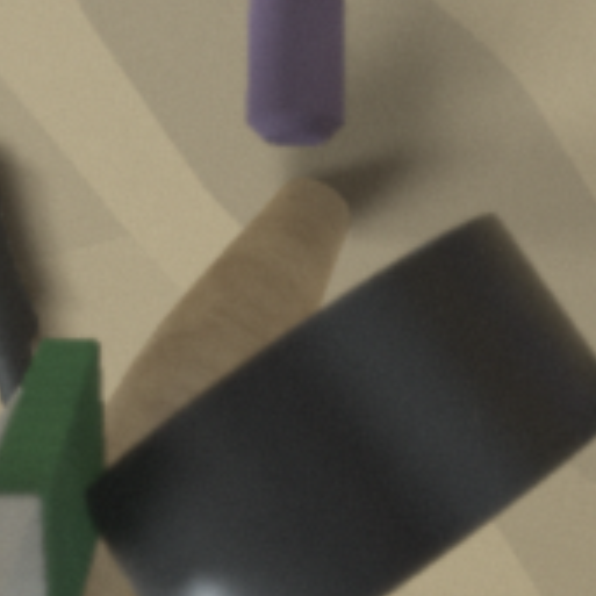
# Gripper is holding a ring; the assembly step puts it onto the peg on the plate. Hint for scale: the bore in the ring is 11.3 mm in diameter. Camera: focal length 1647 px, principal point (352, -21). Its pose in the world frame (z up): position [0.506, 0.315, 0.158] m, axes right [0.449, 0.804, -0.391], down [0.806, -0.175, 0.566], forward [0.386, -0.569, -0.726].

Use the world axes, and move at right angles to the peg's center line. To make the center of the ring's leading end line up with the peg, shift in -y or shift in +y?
+y
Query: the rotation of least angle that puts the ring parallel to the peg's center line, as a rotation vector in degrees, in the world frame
[21, -21, -18]
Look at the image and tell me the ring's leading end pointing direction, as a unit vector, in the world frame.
[-0.79, -0.45, -0.40]
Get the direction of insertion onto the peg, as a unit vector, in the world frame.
[-0.65, 0.00, -0.76]
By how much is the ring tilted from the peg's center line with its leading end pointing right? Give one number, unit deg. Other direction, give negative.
-34
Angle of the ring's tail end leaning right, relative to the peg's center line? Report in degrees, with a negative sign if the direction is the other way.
34
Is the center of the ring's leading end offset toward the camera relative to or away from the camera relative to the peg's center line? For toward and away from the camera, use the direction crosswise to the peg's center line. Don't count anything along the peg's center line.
away
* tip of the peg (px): (295, 140)
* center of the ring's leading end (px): (293, 355)
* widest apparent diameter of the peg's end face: 64 px
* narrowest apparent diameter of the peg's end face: 13 px
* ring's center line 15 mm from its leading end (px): (390, 505)
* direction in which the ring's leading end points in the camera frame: [-0.56, -0.79, 0.25]
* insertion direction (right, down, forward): [0.00, -0.95, 0.30]
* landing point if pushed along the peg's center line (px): (295, 152)
